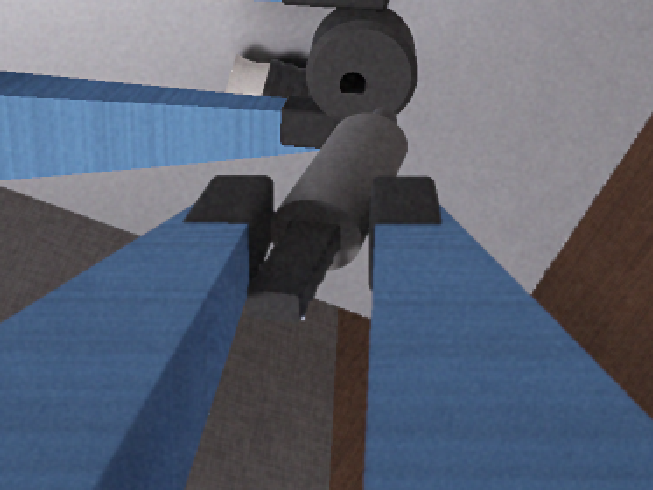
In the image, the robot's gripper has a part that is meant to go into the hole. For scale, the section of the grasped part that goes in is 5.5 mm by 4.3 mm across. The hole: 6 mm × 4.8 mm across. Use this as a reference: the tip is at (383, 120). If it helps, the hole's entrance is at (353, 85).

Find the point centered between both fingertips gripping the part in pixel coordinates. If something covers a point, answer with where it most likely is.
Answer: (322, 207)

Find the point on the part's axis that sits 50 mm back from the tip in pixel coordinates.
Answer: (312, 238)

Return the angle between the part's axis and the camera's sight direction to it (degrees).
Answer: 24°

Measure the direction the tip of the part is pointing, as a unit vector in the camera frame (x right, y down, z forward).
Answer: [0.23, -0.35, 0.91]

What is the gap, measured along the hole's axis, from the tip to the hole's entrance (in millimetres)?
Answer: 24.9 mm

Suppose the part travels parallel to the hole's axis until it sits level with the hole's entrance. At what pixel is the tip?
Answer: (383, 79)

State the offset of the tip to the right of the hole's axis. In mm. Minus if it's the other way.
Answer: 6.5

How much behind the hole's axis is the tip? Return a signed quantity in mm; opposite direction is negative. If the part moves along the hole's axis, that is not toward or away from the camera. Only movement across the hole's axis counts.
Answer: -1.6

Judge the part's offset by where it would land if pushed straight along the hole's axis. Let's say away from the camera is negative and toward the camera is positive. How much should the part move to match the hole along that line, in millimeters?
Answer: -1.6 mm

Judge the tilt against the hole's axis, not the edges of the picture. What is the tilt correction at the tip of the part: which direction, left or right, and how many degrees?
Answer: Left, 12°

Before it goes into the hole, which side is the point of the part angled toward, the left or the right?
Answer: It's angled toward the right.

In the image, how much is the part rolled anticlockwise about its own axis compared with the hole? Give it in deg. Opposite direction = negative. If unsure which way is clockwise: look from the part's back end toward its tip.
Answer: 2

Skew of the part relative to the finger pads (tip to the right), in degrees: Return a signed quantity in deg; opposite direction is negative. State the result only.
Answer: 12

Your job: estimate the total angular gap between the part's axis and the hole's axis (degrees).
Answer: 12°
